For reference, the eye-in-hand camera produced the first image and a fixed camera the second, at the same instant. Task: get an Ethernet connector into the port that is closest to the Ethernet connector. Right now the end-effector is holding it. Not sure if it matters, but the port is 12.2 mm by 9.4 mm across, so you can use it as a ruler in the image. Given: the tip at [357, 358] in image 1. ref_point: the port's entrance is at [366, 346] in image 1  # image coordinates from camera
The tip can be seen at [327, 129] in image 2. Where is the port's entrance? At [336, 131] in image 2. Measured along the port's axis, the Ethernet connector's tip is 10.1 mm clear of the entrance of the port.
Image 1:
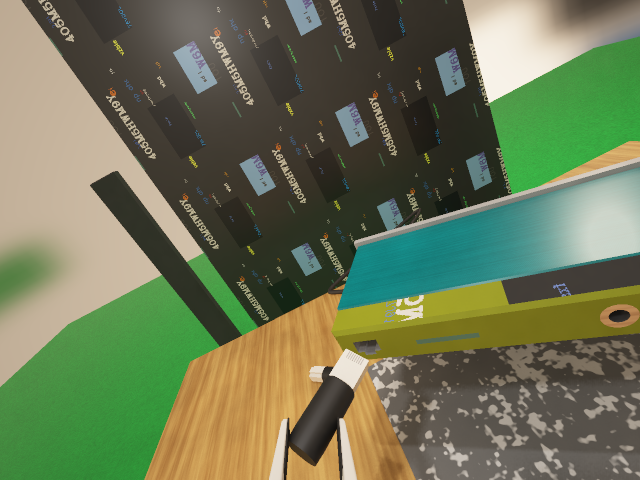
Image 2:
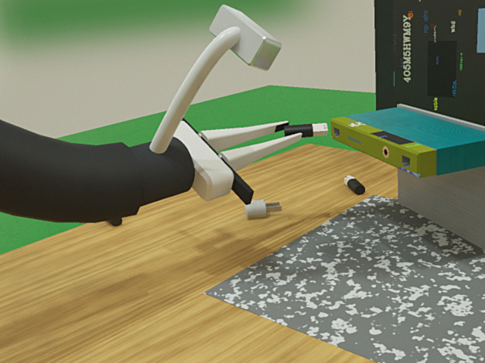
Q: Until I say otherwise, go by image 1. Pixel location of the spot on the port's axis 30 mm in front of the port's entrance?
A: [355, 404]

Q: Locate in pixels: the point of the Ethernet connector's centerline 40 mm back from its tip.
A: [307, 442]

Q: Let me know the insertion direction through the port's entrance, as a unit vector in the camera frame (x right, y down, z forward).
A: [0.28, -0.51, 0.82]

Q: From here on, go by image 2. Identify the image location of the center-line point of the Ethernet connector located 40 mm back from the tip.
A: [288, 131]

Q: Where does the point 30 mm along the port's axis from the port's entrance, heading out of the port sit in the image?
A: [310, 136]

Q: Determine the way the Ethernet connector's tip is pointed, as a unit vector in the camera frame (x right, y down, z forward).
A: [1.00, -0.07, -0.04]

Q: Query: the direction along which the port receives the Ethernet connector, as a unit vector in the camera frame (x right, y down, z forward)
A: [0.95, -0.18, 0.27]

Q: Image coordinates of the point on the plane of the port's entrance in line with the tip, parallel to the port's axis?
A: [335, 127]

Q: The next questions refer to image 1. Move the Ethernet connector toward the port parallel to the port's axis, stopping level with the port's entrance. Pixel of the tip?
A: [360, 341]

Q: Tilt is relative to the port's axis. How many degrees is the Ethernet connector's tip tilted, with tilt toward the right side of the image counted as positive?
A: 17°

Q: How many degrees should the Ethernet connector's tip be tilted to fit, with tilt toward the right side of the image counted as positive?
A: -17°

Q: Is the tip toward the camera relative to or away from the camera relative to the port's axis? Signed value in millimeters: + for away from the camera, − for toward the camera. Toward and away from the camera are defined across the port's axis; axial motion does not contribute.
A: -3

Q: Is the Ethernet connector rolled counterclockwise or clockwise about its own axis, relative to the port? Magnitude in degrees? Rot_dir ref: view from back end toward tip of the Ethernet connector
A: Clockwise, 27°

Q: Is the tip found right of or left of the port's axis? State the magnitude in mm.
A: Left, 3 mm

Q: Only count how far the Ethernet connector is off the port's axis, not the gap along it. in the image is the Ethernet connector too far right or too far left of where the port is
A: too far left

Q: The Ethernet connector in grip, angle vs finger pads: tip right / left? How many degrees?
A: Right, 34°

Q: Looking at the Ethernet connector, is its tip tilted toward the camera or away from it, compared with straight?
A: toward

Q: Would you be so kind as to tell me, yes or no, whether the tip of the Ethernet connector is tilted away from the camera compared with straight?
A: No
